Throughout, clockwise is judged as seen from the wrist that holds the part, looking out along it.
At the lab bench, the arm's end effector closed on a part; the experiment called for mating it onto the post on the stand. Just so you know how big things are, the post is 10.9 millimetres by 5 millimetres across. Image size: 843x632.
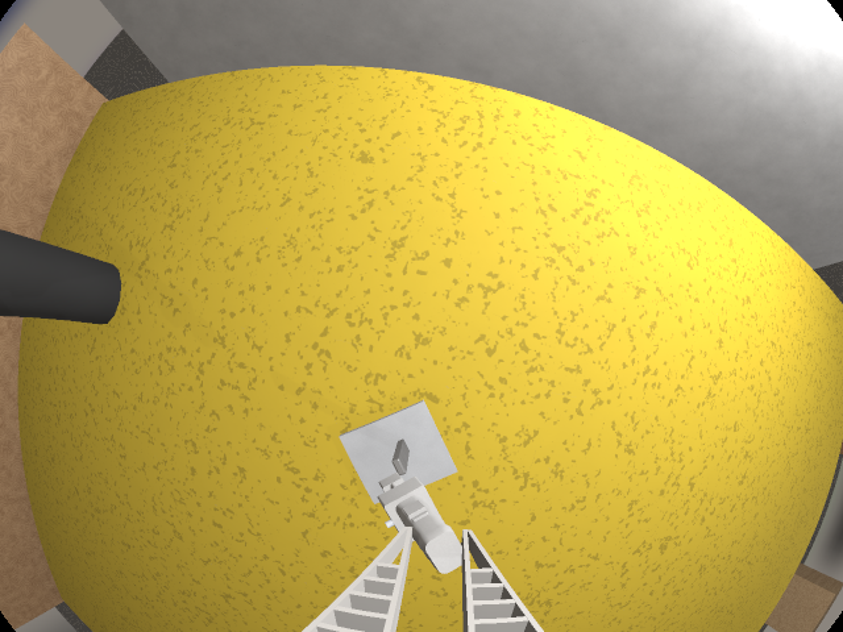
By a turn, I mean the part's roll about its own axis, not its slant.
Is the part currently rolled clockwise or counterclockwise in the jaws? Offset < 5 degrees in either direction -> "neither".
counterclockwise
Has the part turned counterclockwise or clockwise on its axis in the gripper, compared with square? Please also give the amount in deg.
28 degrees counterclockwise
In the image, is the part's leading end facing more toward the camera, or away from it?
away
